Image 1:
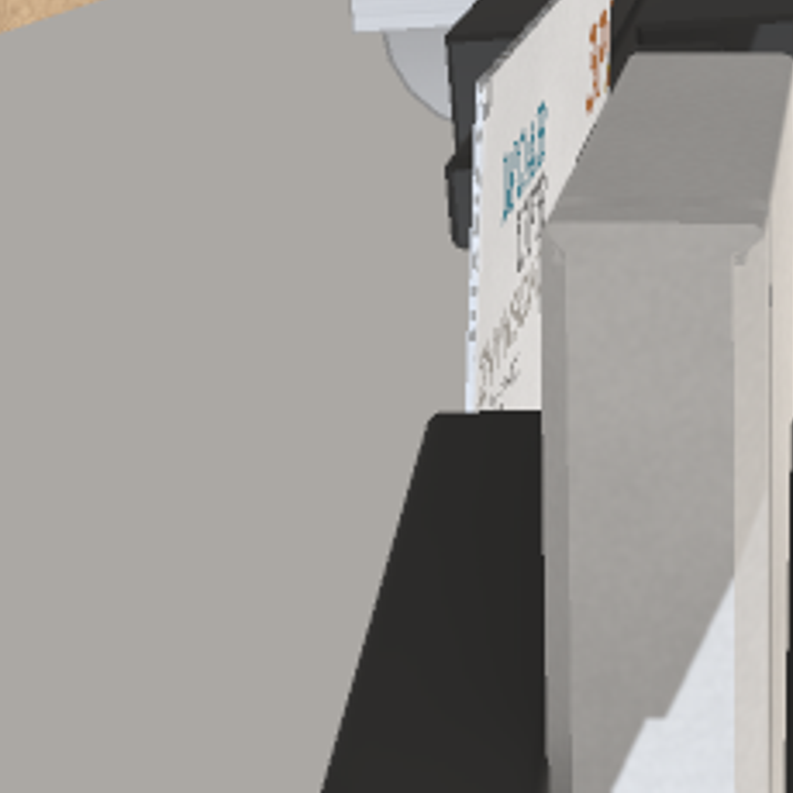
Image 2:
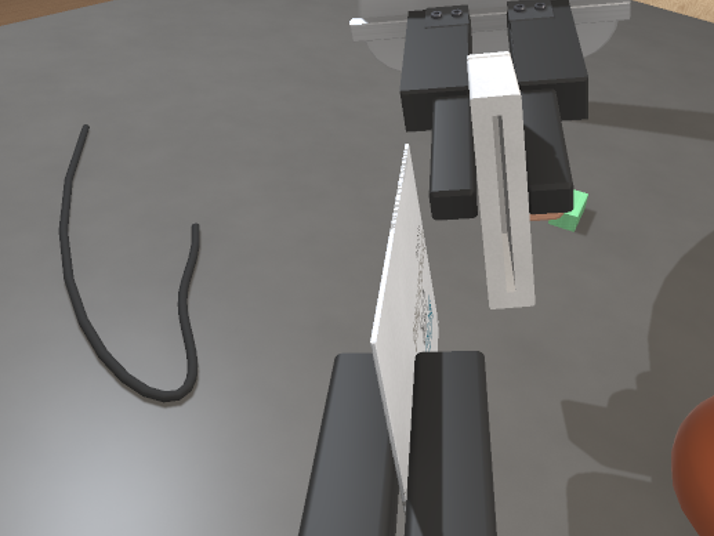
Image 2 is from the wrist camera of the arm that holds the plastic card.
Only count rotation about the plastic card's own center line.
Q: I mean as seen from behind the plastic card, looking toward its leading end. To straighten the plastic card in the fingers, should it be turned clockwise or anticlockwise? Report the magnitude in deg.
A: clockwise, 6°
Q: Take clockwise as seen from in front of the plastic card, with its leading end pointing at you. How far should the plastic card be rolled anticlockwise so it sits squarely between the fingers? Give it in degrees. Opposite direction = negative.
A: 6
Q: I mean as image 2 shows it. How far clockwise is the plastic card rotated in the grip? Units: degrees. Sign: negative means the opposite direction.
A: -6
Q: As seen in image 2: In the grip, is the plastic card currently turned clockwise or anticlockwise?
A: anticlockwise
